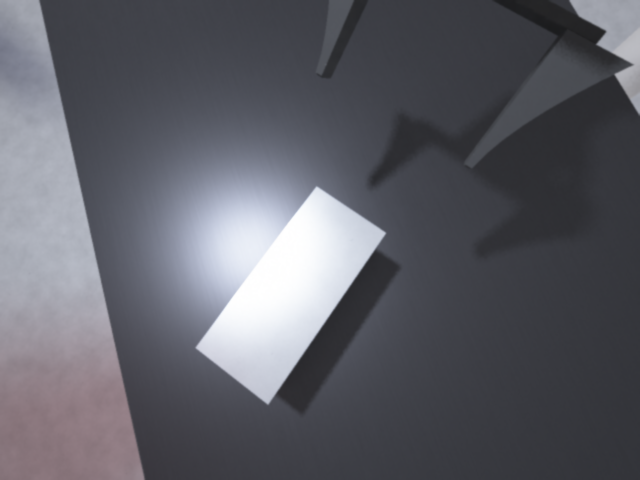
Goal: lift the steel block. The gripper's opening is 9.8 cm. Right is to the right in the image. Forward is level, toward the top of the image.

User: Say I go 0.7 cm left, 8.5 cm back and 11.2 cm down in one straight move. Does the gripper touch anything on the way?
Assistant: Yes.
